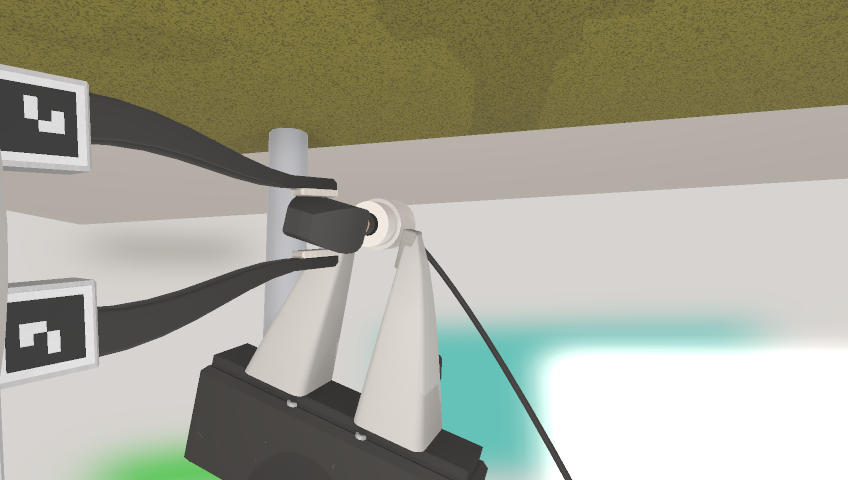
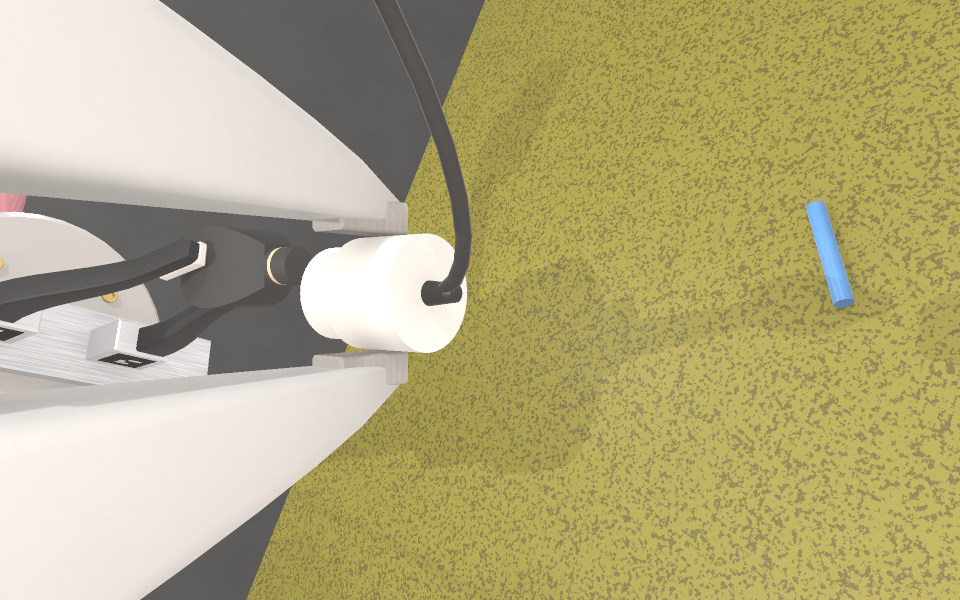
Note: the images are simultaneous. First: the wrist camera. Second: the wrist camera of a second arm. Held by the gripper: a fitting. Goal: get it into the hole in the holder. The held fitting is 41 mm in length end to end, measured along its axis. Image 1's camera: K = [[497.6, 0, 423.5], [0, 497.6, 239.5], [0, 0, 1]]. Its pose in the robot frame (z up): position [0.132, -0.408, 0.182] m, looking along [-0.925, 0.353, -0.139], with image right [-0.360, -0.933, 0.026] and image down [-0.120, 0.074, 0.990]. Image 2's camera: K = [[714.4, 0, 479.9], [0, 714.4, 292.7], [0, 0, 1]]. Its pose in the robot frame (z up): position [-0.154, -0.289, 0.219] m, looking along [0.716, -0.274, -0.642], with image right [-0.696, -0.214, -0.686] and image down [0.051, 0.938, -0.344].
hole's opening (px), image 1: (367, 224)
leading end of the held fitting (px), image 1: (365, 223)
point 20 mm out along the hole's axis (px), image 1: (341, 223)
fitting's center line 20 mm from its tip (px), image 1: (336, 223)
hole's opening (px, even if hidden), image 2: (337, 293)
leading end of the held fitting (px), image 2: (299, 265)
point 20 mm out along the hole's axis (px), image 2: (274, 293)
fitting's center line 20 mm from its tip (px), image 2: (243, 267)
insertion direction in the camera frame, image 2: [0.79, 0.00, -0.61]
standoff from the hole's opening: 13.5 mm
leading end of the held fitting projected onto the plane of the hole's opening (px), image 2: (343, 263)
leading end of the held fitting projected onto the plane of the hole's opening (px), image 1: (381, 224)
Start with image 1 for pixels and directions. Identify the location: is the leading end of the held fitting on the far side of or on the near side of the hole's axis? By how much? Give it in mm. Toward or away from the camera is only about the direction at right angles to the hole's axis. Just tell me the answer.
6.0 mm to the near side
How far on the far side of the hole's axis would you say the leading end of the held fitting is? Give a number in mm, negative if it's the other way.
-6.0
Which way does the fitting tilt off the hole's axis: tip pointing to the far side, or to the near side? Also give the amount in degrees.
0°
